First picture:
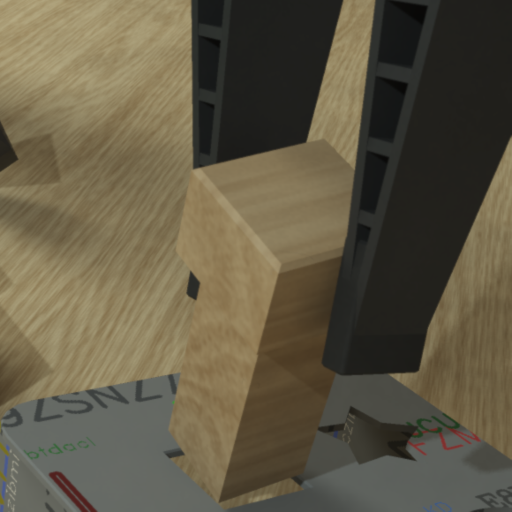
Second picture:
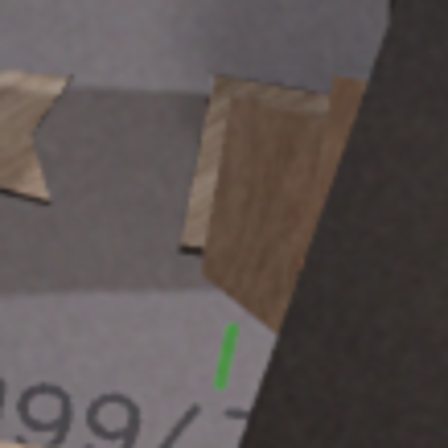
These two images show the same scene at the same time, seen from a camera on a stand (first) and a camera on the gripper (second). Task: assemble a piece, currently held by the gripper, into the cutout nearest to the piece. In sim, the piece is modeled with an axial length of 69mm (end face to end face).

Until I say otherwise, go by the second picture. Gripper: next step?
Tilt the piece's rear end 14° left and 11° away from the camera, pivoting on its tip. Move the piece 1.0 mm left and 0.7 mm towards the camera. Then guide it straight in.
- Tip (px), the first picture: [235, 451]
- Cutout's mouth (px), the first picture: [237, 469]
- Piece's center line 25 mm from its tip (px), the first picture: [257, 368]
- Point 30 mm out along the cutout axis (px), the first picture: [259, 342]
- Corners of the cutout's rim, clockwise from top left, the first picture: [165, 452], [248, 433], [310, 486], [224, 508]
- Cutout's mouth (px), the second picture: [288, 180]
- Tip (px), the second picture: [301, 197]
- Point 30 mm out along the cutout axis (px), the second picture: [311, 288]
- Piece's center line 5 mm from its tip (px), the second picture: [314, 203]
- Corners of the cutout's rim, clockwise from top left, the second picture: [214, 76], [399, 109], [358, 277], [179, 250]
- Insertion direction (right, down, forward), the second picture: [-0.13, -0.36, 0.92]
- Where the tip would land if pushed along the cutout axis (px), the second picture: [298, 183]
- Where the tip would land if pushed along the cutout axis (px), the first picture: [232, 469]
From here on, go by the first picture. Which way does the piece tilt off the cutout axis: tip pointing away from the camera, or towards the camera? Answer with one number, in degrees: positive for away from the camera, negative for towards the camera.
18
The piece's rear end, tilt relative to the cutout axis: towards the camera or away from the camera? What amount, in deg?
18° towards
